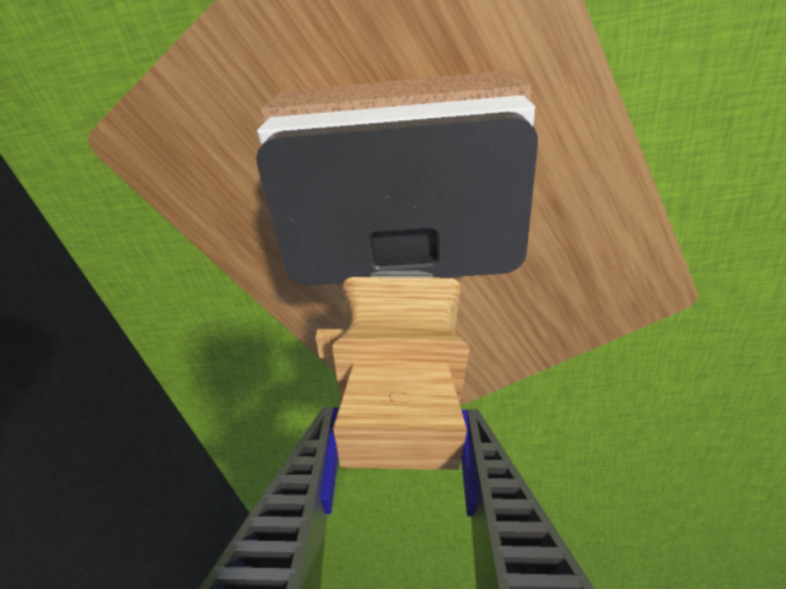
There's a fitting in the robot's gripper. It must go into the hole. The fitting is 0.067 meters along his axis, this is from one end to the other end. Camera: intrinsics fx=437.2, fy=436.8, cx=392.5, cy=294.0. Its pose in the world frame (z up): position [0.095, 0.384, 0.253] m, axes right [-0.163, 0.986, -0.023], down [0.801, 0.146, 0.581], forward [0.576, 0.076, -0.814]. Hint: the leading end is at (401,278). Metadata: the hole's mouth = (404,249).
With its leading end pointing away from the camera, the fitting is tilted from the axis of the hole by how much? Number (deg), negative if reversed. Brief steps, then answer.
Leading end at (401,278)
50 mm back along its center line: (400,392)
If it were straight, that would be at (400,379)
The difference has a component of 14.0 px further from the camera
At about 2.5 px/mm, that's 14.0 / 2.5 = 5.6 mm
Its back end leans asin(5.6 / 50) = 6° that way, so its leading end points nearer to the camera
So: -6

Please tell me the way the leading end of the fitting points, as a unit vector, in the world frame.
[-0.11, -0.02, -0.99]

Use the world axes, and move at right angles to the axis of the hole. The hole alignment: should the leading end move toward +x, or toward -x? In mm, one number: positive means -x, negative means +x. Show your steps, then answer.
Move to the right ≈ 0.9 mm, along [-0.17, 0.99, 0.00]
Move further from the camera ≈ -6.2 mm, along [0.99, 0.17, 0.00]
x: 0.9 × -0.17 + -6.2 × 0.99 = -6.3 mm
So: 6.3

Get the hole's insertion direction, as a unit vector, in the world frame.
[0.00, 0.00, -1.00]

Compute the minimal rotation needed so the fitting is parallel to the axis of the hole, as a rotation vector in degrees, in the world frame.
[1, -6, 0]

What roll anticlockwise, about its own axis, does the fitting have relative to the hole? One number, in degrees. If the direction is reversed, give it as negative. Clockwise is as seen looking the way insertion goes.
-5

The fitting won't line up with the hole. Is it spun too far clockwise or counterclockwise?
It's spun 5° too far clockwise.

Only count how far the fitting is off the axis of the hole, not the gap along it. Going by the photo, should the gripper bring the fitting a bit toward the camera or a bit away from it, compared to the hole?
A bit toward the camera, 6.2 mm.

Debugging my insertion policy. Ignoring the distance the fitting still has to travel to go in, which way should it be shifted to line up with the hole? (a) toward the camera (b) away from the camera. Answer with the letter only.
a

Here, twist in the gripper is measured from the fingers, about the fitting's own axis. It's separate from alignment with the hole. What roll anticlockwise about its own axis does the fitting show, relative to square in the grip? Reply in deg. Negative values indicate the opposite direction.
0

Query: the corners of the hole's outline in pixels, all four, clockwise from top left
(369,234), (436,229), (437,264), (373,268)

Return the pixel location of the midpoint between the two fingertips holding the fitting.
(400,416)

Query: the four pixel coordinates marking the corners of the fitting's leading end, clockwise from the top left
(382,270), (421,270), (420,286), (382,286)

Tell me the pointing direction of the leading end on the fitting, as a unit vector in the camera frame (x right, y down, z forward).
[0.02, -0.67, 0.74]

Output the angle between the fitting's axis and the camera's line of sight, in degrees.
40 degrees

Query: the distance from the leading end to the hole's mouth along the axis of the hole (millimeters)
10.4 mm

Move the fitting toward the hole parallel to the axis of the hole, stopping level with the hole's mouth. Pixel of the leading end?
(401,263)

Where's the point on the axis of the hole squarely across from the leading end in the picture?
(404,264)

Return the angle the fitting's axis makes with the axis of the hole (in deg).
6 degrees
